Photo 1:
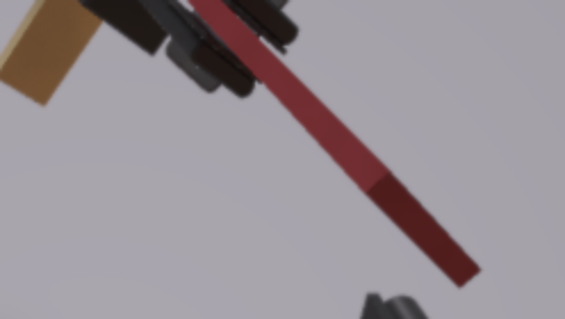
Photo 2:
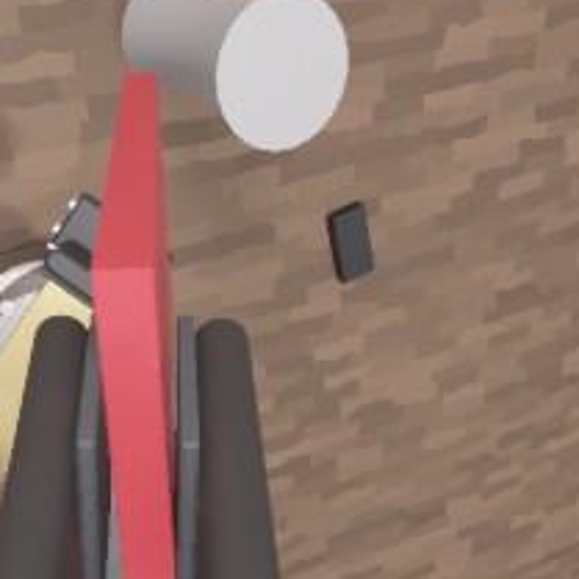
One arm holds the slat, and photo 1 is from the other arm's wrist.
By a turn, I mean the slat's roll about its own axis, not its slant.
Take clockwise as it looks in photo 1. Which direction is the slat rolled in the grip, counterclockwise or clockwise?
clockwise
